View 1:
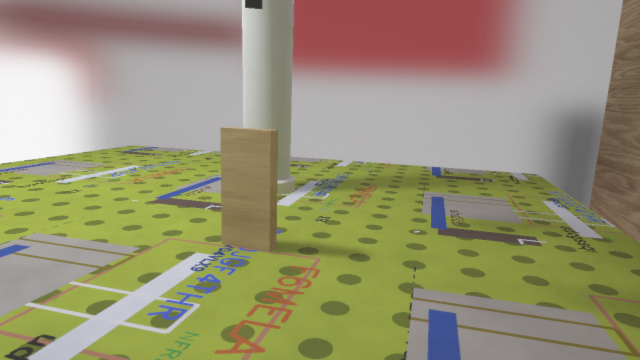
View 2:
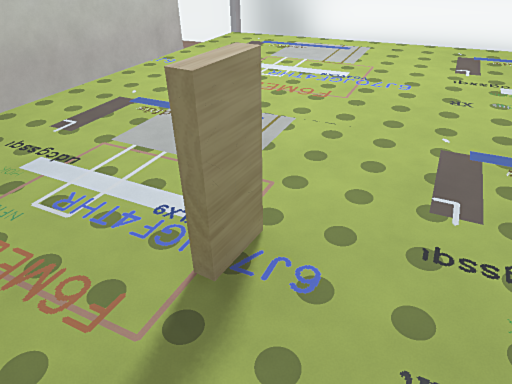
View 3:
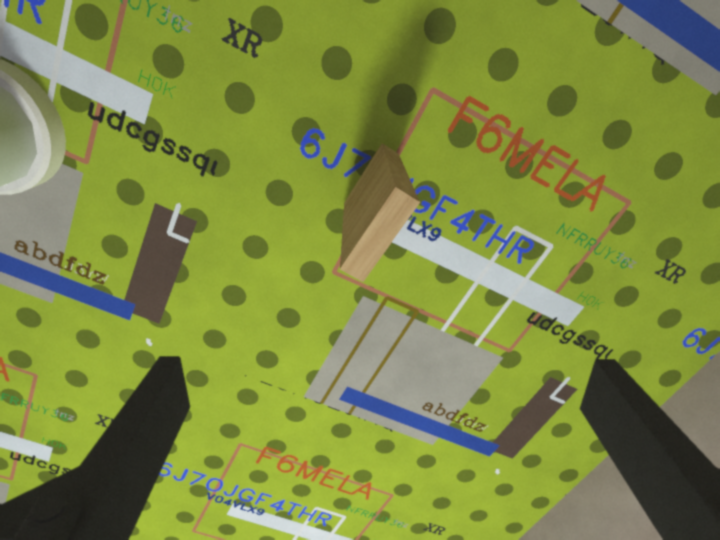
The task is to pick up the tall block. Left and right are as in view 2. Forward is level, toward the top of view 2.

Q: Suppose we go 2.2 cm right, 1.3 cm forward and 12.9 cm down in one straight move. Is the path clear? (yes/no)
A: yes
